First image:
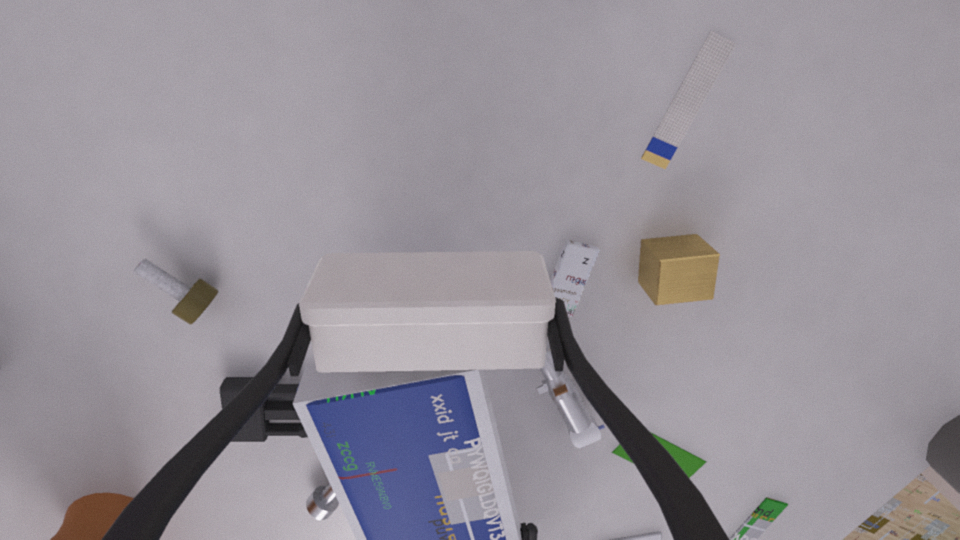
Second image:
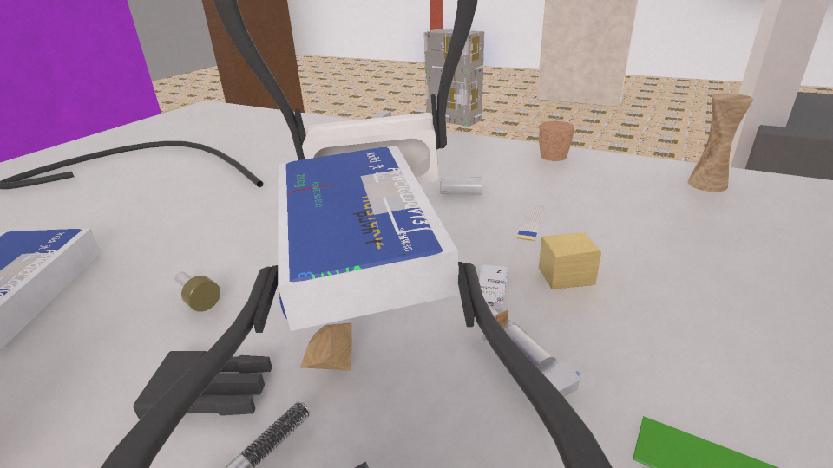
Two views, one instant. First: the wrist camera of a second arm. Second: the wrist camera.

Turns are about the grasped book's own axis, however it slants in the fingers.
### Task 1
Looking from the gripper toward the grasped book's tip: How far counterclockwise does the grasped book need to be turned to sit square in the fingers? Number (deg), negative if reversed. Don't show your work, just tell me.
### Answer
-5

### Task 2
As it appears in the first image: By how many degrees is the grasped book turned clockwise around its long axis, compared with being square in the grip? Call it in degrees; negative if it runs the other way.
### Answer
5
